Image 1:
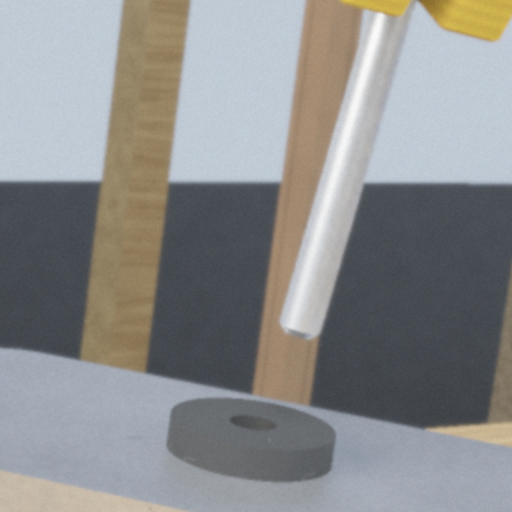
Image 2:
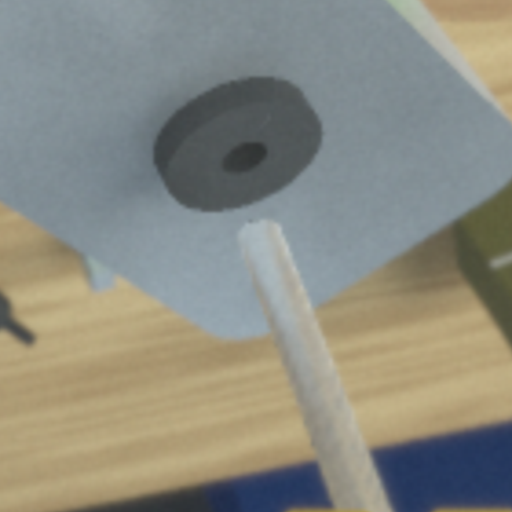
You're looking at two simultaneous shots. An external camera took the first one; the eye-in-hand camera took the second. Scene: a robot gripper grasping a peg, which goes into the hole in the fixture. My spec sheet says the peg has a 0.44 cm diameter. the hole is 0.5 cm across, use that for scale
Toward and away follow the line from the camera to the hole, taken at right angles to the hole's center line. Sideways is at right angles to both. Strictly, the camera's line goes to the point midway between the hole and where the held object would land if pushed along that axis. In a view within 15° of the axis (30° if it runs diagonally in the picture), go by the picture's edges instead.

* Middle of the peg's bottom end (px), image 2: [256, 228]
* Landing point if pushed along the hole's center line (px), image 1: [285, 424]
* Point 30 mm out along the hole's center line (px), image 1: [290, 144]
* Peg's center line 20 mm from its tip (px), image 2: [320, 397]
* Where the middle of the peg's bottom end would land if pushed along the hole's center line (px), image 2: [216, 155]
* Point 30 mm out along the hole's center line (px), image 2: [382, 399]
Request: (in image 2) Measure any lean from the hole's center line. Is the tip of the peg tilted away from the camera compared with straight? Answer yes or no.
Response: yes
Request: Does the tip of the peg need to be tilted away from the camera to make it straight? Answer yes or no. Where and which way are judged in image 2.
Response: no
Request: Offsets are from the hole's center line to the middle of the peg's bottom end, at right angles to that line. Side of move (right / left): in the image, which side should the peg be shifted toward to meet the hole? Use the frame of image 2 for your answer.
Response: Right
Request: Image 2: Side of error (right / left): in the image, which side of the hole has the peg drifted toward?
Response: Left
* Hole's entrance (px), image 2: [244, 157]
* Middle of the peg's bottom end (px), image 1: [297, 334]
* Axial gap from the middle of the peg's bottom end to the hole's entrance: 9.9 mm
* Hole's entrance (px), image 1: [252, 422]
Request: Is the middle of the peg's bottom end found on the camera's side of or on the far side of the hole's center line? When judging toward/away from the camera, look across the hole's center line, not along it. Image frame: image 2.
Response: Camera's side
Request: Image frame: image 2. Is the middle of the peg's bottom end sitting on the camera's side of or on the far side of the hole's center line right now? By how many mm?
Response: 2.6 mm to the camera's side
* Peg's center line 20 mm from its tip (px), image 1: [350, 152]
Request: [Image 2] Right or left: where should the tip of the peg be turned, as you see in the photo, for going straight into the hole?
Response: left
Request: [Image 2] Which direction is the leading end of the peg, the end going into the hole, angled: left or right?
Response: right
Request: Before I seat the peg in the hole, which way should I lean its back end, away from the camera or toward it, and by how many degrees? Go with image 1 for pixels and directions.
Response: Toward the camera, by 4 degrees.
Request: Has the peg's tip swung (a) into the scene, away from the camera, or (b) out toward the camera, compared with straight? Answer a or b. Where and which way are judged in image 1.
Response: b
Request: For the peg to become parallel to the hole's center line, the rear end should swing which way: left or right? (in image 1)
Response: Left
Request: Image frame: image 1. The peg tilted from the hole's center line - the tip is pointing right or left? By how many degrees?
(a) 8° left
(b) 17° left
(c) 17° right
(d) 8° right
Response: a
